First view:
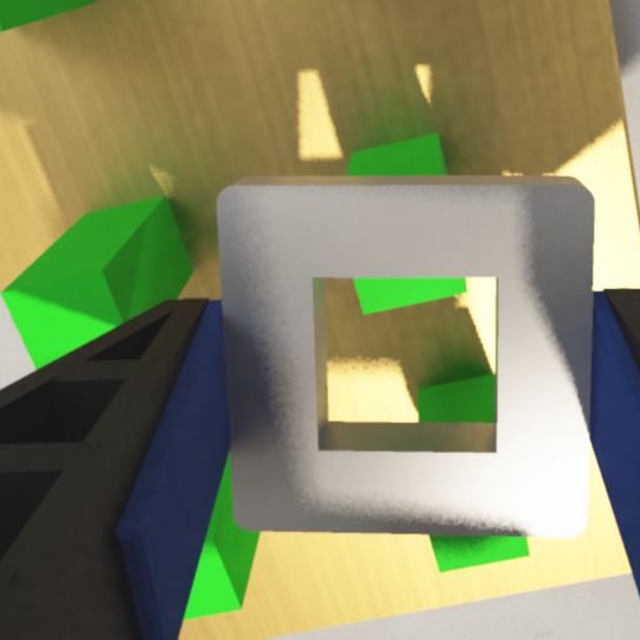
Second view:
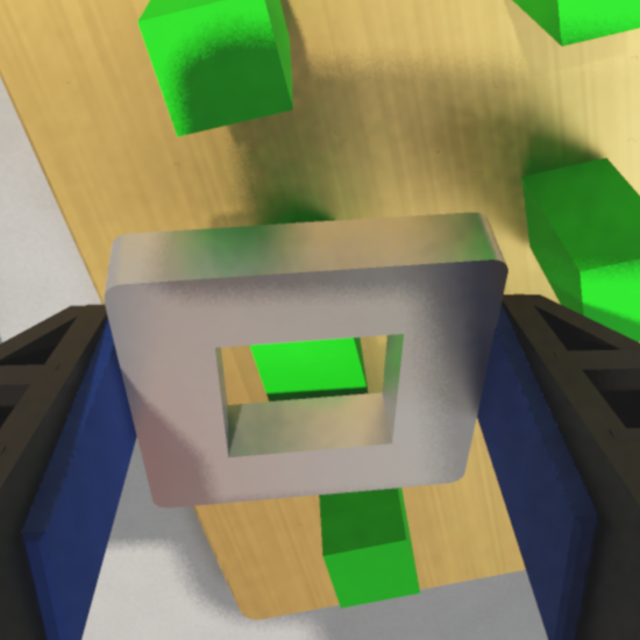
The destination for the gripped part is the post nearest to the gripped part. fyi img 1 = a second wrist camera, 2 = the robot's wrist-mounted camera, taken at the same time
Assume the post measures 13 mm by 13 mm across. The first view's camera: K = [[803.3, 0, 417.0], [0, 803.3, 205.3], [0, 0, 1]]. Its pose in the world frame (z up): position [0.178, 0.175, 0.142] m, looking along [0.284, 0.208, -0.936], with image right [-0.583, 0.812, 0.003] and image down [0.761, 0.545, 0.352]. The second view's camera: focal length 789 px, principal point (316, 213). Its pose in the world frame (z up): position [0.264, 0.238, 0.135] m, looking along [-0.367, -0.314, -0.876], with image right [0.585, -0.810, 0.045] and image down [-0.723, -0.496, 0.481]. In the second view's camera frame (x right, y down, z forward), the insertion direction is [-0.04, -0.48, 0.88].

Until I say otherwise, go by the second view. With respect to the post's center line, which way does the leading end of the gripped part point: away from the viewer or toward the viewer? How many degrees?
10.9° toward
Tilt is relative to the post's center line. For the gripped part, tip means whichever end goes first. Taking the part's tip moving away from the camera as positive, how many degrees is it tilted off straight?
-10.9°
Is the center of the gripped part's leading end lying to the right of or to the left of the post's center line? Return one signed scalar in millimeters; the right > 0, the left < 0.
-1
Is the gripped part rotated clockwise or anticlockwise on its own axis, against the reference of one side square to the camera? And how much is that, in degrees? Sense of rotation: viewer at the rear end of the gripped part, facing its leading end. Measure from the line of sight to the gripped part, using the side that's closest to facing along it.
3.8° clockwise
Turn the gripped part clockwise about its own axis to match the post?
No
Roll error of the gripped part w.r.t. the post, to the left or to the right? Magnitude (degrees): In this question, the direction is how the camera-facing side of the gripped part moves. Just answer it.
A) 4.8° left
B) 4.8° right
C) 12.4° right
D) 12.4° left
C
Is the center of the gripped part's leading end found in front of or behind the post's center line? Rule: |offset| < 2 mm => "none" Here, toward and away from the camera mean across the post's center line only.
In front
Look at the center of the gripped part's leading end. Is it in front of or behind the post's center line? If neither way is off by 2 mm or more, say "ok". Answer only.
In front
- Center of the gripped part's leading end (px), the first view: (410, 342)
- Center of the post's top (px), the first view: (402, 256)
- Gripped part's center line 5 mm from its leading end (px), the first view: (407, 358)
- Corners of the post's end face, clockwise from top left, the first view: (335, 218), (444, 194), (467, 292), (363, 314)
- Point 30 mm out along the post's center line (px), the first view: (397, 403)
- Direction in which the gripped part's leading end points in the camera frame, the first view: [0.05, -0.17, 0.98]
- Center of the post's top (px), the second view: (310, 371)
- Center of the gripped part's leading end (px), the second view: (304, 347)
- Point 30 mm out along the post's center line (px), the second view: (322, 576)
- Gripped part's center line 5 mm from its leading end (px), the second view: (308, 381)
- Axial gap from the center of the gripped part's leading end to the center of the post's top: 6 mm
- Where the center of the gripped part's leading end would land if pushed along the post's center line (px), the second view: (303, 318)
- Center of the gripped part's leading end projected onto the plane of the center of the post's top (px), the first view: (410, 318)
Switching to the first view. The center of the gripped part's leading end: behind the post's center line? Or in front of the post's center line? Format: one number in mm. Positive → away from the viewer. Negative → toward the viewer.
8
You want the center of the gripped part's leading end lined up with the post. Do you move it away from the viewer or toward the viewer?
Toward
